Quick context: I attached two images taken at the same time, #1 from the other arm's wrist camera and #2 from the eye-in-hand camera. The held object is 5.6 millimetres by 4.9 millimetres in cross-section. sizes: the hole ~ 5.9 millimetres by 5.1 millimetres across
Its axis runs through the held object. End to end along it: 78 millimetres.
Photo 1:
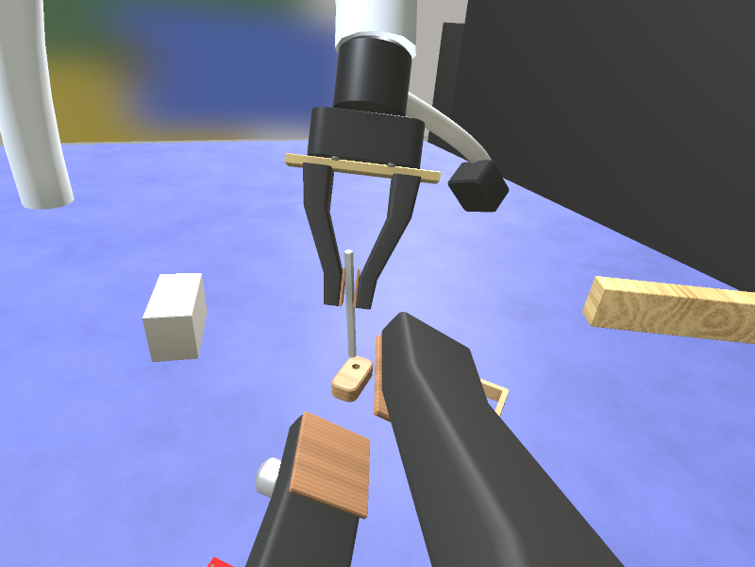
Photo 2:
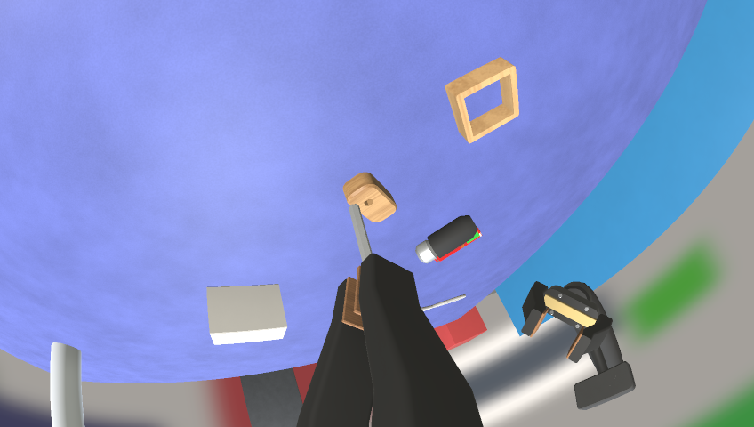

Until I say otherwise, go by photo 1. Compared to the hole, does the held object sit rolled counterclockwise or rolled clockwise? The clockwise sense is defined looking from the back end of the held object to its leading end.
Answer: Counterclockwise
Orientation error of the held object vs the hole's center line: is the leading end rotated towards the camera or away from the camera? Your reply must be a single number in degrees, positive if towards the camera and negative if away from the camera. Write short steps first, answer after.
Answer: If it were straight, the held object would be seen about 51° from end-on
It's seen about 53° from end-on
Its back end leans 53 - 51 = 2° away from the camera, so its leading end points towards the camera
Final answer: 2
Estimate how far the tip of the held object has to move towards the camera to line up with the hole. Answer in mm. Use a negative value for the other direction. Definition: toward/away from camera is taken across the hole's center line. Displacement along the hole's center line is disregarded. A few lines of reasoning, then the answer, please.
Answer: Photo 1: leading end at (352, 355), hole at (356, 366)
Photo 2: leading end at (353, 206), hole at (368, 202)
Let g be the gap along the axis, d the offset away from photo 1's camera, and s the offset to the right in photo 1
s ≈ -3.1 mm
In photo 1 it looks 7.1 mm out along the axis: 0.76 g + 0.65 d = 7.1
In photo 2 it looks -1.2 mm out along the axis: 0.8 g - 0.46 d - 0.39 s = -1.2
Solving: g = 2.0 mm, d = 8.6 mm
Final answer: 8.6
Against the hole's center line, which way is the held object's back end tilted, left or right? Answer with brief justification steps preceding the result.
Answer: Leading end at (352, 355)
50 mm back along its center line: (349, 291)
If it were straight, that would be at (356, 293)
The difference has a component of 6.4 px left
At about 1.59 px/mm, that's 6.4 / 1.59 = 4.0 mm
Its back end leans asin(4.0 / 50) = 5° that way, so its leading end points right
Final answer: Left
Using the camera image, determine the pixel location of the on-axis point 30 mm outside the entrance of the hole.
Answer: (358, 330)
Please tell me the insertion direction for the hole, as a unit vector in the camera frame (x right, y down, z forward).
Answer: [-0.08, 0.86, 0.50]
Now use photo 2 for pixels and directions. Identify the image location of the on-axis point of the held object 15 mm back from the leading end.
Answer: (360, 230)
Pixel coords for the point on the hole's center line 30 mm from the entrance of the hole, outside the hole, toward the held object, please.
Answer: (388, 249)
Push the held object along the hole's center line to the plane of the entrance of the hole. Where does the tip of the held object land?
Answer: (352, 203)
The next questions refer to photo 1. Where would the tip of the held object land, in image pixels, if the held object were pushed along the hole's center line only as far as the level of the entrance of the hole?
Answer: (352, 358)
